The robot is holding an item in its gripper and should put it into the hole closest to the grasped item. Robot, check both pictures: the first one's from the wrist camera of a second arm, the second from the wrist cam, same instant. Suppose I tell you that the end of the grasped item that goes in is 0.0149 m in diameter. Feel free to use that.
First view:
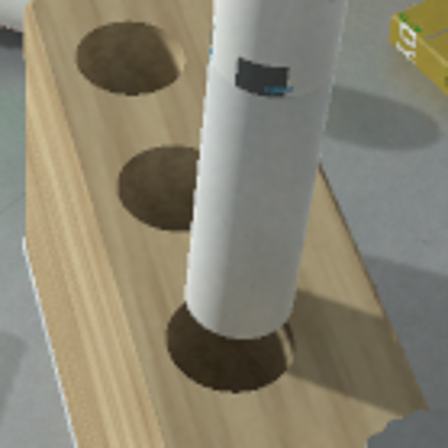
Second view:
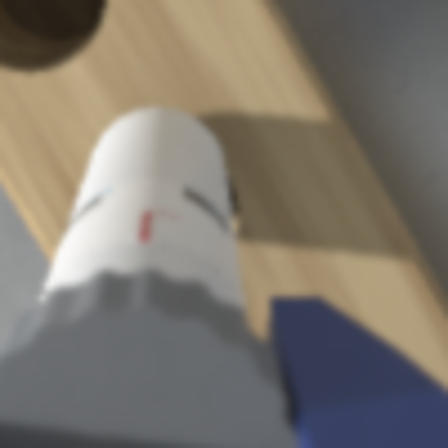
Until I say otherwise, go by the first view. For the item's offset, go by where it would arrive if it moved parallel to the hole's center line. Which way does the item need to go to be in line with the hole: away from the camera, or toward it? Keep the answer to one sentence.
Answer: It needs to go toward the camera.
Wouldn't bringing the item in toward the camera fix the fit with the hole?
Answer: Yes
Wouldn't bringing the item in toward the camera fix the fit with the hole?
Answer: Yes
